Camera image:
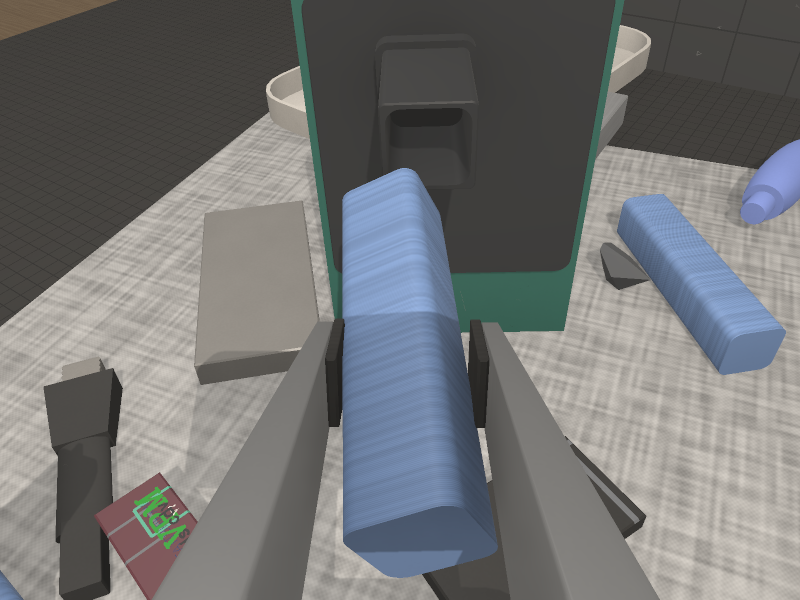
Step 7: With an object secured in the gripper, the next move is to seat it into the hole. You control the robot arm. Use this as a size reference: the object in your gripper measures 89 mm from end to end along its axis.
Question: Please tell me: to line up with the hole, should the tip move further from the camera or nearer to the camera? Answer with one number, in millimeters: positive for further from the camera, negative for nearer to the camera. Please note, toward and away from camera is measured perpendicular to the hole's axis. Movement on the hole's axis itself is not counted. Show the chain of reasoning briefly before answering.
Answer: Tip at (392, 210), hole at (428, 148)
Gap along the axis ≈ 4.3 mm
Pushed straight in, it lands at (392, 201)
Its miss has a component of 52.0 px further from the camera
Scale that way ≈ 3.42 px/mm
Offset = 52.0 / 3.42 = 15.2 mm
=> -15.2
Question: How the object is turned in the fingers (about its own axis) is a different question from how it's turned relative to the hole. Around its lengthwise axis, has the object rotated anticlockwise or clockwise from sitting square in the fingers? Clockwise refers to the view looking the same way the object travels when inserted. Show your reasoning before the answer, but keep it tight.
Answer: Across its tip, its midline runs from (356, 225) to (428, 194)
Square in the fingers, that would run from (351, 211) to (432, 208)
So it's rolled about 26° anticlockwise
=> anticlockwise
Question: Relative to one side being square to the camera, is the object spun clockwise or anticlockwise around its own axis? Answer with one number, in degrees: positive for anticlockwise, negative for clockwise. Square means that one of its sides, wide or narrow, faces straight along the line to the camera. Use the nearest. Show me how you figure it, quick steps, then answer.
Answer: Across its tip, its midline runs from (356, 225) to (428, 194)
Square to the camera, that would run from (351, 213) to (432, 206)
So it's rolled about 22° anticlockwise
=> 22
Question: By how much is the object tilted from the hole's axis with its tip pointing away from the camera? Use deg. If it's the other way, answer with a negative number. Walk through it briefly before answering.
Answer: Tip at (392, 210)
50 mm back along its center line: (405, 358)
If it were straight, that would be at (387, 348)
The difference has a component of 10.8 px further from the camera
At about 3.42 px/mm, that's 10.8 / 3.42 = 3.2 mm
Its rear end leans asin(3.2 / 50) = 4° that way, so its tip points nearer to the camera
=> -4
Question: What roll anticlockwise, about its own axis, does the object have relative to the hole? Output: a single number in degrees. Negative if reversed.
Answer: 24
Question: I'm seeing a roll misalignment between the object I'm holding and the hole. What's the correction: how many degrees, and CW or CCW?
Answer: 24° CW
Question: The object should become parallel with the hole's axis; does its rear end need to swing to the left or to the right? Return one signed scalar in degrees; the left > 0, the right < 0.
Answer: 4
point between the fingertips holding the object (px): (407, 350)
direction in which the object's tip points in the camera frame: [-0.06, -0.71, 0.71]
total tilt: 6 degrees
